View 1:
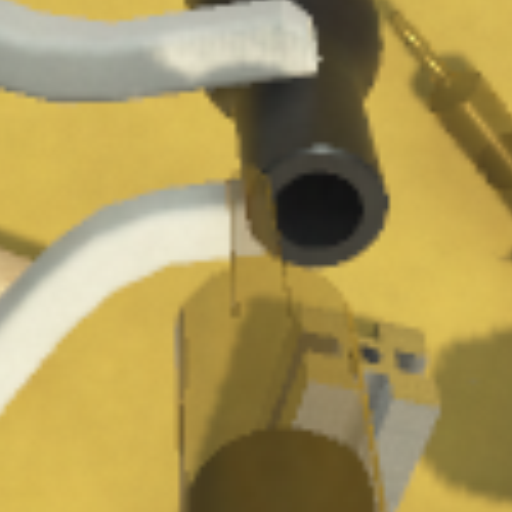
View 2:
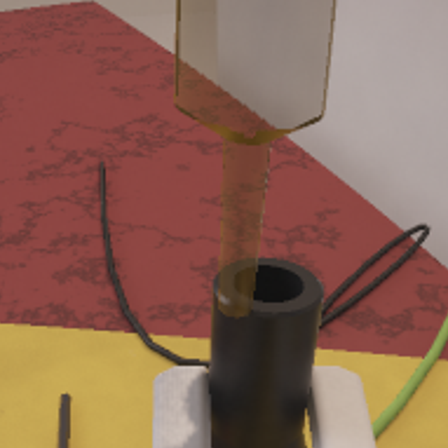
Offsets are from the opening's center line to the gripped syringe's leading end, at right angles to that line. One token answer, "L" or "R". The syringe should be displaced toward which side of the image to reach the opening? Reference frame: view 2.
R

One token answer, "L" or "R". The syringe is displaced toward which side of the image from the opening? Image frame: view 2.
L

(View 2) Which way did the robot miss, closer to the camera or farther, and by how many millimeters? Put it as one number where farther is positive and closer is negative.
-5.6 mm

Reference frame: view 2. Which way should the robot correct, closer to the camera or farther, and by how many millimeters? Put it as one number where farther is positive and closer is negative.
+5.6 mm
